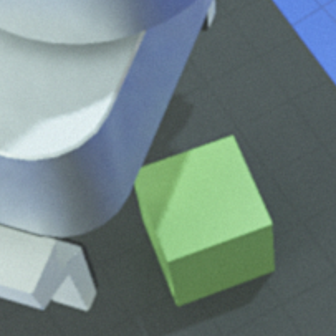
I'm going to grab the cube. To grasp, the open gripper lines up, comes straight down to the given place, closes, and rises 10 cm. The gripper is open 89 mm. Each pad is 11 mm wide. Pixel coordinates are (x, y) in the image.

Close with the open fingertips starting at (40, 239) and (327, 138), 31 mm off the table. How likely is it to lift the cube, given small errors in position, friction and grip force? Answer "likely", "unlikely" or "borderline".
borderline
